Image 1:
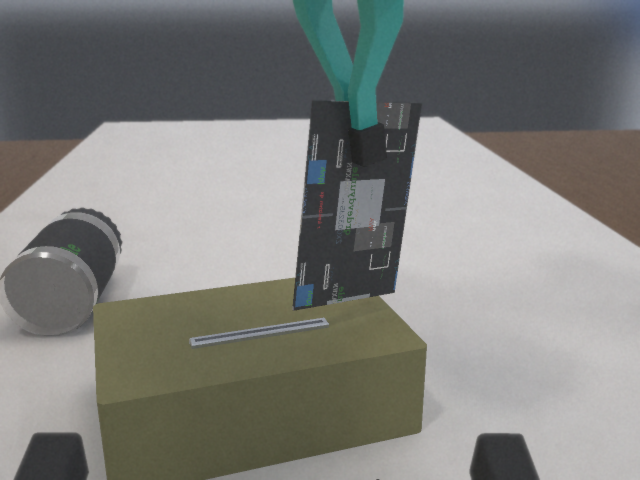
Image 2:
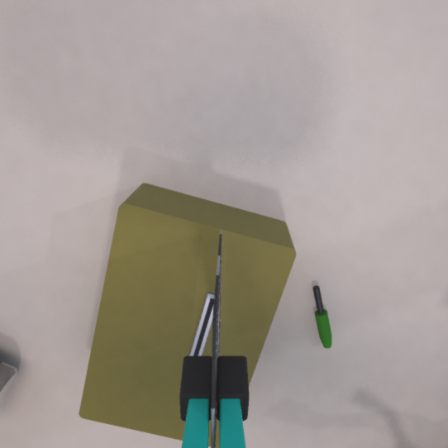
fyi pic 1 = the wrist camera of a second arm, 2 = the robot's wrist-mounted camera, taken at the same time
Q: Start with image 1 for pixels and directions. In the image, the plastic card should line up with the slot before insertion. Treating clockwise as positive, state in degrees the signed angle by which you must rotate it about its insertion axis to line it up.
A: +14°
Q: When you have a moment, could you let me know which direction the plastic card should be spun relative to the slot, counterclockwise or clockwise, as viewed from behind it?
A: Clockwise
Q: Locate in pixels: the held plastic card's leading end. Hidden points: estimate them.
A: (345, 301)
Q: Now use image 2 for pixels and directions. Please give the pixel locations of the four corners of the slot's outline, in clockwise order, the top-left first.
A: (210, 298), (215, 299), (188, 387), (184, 386)
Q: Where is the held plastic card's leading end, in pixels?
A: (219, 289)
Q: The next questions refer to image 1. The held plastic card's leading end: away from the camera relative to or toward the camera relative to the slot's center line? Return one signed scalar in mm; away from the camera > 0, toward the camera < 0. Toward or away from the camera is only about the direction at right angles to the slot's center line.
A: +10
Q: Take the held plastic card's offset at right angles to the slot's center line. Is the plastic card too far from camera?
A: Yes
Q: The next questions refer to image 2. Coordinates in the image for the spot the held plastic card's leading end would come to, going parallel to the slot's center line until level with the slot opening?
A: (220, 281)
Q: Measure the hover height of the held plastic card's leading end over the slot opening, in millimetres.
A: 8 mm
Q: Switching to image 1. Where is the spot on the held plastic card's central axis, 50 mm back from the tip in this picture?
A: (359, 189)
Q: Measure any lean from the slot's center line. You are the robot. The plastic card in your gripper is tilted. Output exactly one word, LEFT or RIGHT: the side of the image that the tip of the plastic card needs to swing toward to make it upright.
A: RIGHT
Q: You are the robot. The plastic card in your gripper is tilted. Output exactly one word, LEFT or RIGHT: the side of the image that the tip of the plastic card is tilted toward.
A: LEFT
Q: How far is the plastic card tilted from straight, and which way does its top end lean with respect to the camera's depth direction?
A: 2 degrees, top end away from the camera
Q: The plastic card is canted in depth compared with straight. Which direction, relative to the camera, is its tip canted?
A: Toward the camera
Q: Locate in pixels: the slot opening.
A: (260, 330)
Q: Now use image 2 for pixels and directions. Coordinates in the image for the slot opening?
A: (199, 344)
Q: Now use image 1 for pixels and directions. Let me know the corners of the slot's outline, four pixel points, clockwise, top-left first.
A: (194, 339), (321, 319), (323, 322), (195, 341)
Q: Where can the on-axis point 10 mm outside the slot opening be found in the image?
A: (260, 309)
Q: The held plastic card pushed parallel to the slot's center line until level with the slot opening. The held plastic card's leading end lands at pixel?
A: (345, 318)
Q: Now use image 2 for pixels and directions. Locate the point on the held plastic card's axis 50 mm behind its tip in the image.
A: (216, 344)
